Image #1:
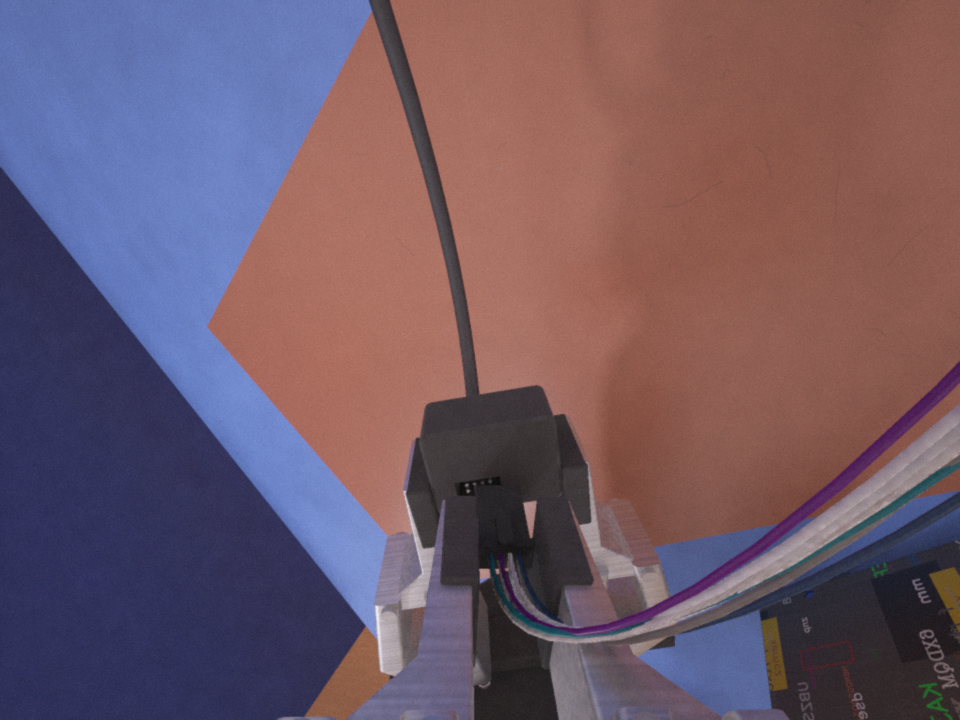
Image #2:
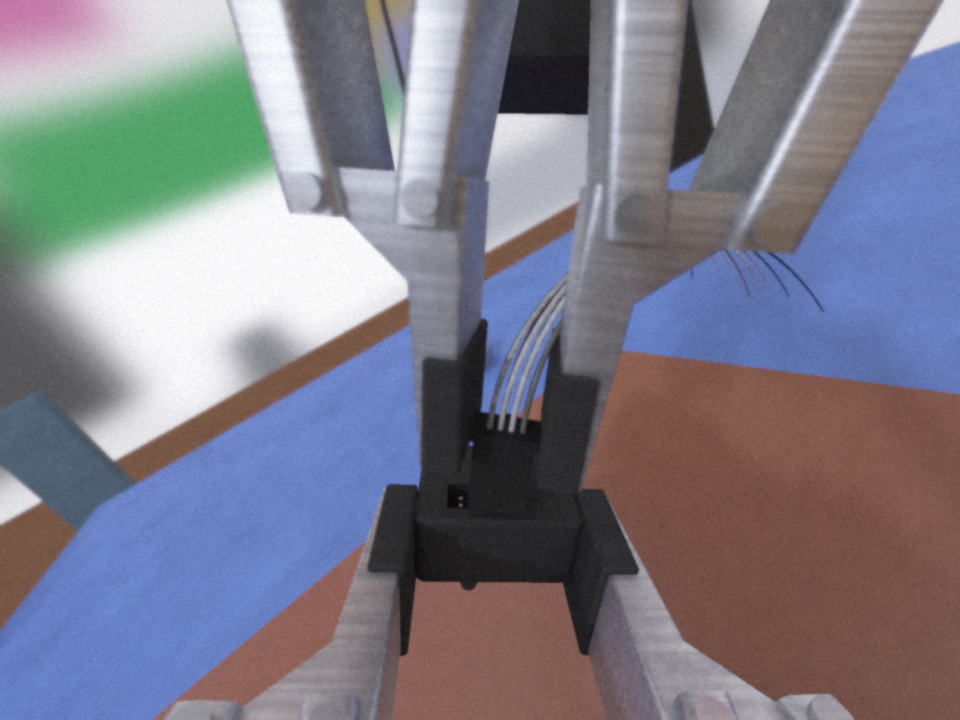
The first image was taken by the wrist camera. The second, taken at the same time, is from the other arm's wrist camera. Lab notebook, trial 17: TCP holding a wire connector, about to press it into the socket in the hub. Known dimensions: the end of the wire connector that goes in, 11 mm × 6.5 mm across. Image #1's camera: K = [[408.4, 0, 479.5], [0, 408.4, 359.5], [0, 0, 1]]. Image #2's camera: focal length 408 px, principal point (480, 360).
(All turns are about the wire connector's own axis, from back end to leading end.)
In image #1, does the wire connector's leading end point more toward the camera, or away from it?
away
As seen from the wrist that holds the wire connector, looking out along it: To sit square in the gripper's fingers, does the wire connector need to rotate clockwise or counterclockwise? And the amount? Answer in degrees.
0.0 degrees
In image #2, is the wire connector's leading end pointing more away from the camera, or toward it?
away
